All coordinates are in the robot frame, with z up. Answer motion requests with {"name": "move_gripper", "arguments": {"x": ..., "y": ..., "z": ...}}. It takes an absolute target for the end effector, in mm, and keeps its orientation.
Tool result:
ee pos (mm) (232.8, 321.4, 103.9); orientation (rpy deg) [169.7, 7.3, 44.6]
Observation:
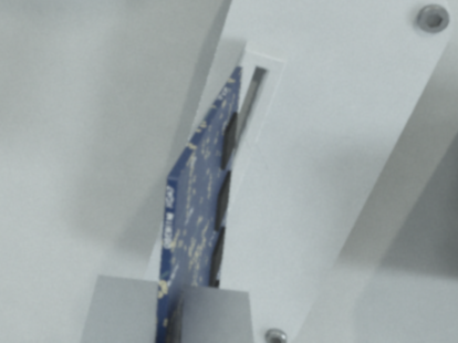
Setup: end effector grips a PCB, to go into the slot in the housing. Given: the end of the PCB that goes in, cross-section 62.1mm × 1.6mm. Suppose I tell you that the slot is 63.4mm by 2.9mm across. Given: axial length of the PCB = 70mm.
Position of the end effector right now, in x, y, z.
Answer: (232.8, 321.4, 103.9)
